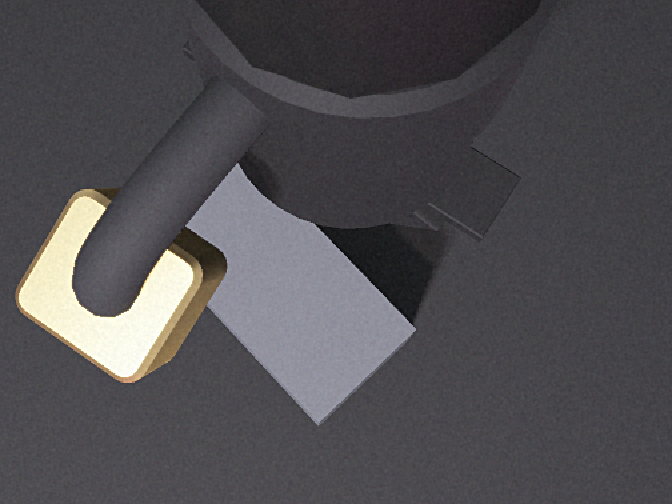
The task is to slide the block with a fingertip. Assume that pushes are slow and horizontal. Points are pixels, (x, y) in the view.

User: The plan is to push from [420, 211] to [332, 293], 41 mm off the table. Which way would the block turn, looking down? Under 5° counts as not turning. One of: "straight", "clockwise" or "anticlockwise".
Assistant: clockwise
